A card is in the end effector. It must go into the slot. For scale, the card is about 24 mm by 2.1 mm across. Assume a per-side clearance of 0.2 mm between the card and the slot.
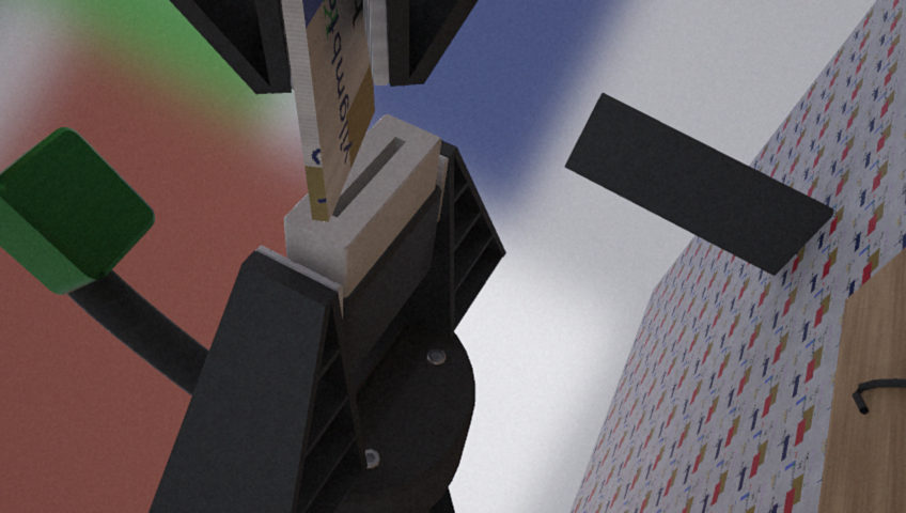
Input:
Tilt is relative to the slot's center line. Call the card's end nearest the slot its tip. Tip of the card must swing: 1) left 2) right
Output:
1
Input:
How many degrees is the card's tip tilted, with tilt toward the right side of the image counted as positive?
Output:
5°
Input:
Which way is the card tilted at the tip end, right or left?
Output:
Right
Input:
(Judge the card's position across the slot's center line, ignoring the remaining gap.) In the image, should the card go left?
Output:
No
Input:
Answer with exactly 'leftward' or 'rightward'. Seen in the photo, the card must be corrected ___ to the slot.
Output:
rightward
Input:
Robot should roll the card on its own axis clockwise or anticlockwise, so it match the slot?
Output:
clockwise
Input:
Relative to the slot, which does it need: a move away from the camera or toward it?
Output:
away
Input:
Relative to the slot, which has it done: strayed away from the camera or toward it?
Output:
toward
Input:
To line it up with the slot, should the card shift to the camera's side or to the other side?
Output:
the other side
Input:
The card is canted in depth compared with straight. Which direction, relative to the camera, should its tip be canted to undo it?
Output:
Away from the camera
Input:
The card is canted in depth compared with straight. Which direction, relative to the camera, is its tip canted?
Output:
Toward the camera
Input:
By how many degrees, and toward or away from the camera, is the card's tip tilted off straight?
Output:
5 degrees, toward the camera.
